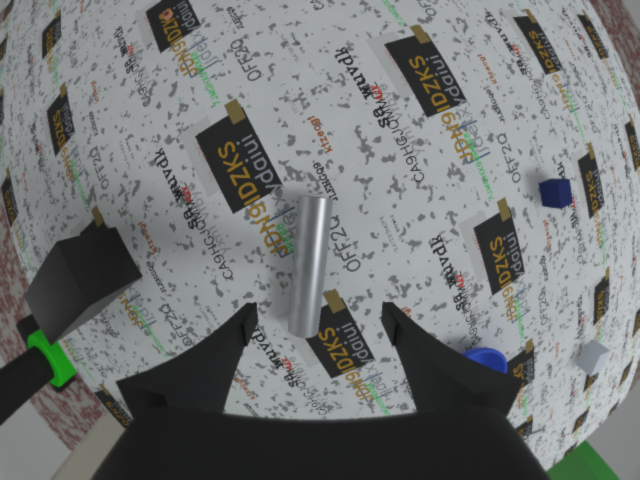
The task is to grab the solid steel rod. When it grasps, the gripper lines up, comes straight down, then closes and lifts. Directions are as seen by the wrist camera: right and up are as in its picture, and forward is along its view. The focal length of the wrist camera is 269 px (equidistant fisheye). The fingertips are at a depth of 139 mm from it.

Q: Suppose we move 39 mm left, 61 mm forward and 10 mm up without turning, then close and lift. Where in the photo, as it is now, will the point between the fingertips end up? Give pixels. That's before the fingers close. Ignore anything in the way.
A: [267, 277]

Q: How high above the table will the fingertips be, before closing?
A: 8 mm

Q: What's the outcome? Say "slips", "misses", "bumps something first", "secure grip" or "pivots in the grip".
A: bumps something first

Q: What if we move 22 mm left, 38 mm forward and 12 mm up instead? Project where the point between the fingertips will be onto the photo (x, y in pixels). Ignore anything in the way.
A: [286, 280]

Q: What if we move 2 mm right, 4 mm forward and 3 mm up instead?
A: [324, 304]

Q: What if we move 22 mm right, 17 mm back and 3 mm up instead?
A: [365, 315]
